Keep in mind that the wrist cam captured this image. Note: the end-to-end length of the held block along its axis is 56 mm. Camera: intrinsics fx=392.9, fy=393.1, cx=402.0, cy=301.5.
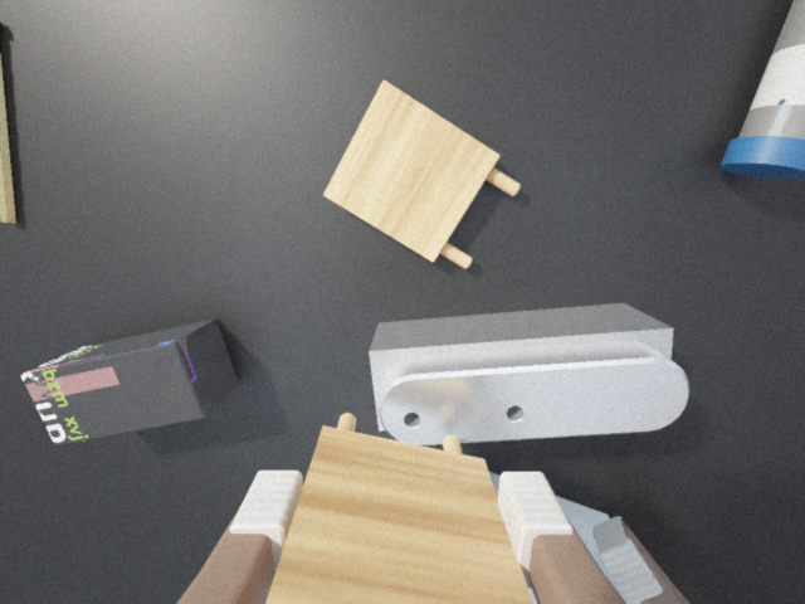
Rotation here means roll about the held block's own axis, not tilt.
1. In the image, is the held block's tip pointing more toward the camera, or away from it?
away
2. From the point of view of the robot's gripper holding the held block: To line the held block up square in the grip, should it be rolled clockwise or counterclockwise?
counterclockwise
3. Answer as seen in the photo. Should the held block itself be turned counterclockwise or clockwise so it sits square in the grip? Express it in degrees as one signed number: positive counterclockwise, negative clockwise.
13
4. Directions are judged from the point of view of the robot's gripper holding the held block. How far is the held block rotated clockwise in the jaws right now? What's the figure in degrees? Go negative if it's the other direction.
13
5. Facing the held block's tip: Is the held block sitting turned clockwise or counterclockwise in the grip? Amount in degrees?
counterclockwise, 13°
